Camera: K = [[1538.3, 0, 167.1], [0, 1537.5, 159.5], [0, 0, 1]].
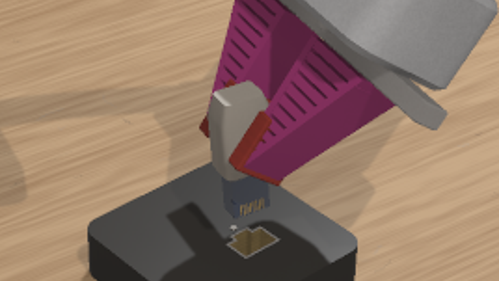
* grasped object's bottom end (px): [247, 207]
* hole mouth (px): [253, 242]
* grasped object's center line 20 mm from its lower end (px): [242, 150]
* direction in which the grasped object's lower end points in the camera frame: [0.09, 0.82, 0.56]
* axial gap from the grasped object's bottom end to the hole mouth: 10 mm
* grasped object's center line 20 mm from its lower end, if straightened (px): [248, 151]
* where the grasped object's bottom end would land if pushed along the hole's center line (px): [246, 234]

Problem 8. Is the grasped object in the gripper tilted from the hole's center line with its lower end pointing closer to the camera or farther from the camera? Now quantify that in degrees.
1° closer

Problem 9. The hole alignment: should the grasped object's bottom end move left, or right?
right

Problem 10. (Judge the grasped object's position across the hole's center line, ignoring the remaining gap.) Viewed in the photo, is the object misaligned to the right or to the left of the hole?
Left

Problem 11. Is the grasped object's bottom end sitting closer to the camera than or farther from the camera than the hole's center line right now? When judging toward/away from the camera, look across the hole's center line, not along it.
farther

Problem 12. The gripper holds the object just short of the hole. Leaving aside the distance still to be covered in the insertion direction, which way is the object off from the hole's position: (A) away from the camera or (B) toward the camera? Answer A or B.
A

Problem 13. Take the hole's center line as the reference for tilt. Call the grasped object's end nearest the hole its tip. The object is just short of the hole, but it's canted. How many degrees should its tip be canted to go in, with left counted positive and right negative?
+5°

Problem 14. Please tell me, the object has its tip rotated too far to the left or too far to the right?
Too far to the right.

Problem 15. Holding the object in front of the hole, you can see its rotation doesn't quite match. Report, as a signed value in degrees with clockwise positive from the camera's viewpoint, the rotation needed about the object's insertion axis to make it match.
-14 degrees

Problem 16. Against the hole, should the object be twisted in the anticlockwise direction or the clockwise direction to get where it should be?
anticlockwise
